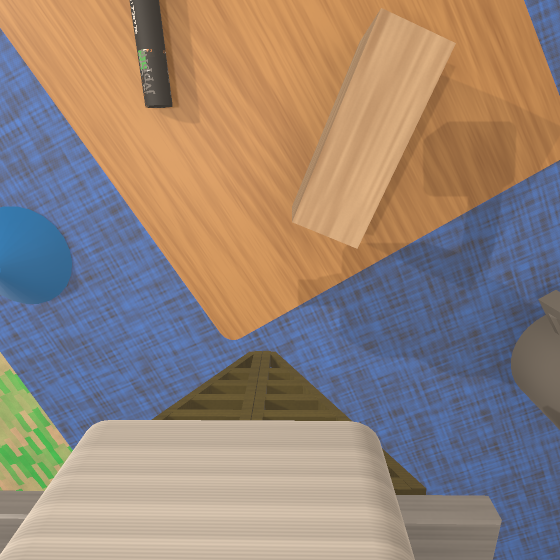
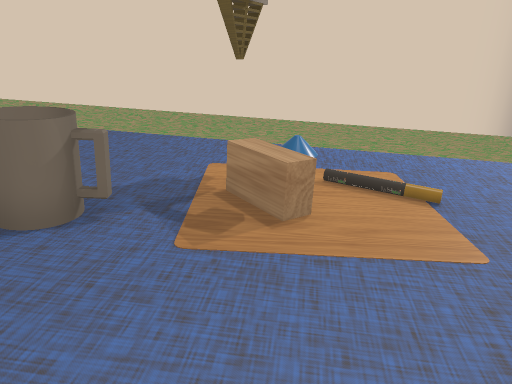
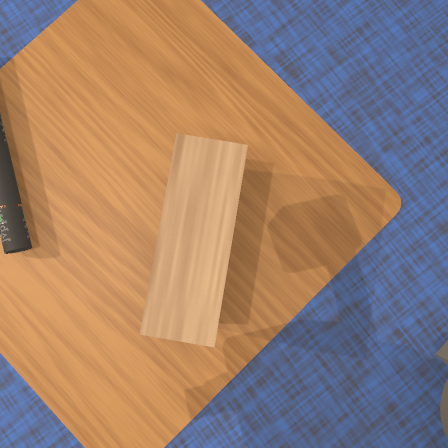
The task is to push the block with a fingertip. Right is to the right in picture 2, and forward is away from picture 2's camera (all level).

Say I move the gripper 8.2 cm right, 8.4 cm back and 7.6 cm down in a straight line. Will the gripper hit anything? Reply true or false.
false
